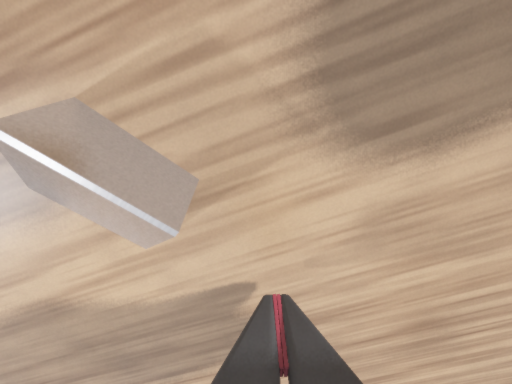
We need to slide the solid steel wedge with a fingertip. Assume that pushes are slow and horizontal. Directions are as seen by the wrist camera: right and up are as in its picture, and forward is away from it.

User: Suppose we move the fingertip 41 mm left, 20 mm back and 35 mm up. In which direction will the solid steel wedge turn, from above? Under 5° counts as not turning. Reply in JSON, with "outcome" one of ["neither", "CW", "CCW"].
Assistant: {"outcome": "neither"}
